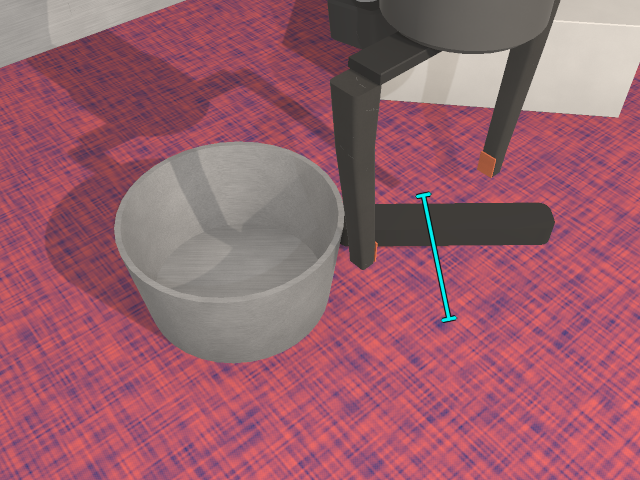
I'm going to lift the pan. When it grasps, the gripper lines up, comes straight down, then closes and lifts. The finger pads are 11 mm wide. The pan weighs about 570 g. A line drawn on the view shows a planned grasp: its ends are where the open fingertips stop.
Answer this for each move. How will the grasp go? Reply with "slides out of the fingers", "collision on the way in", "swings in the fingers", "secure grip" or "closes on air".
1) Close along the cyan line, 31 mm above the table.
swings in the fingers
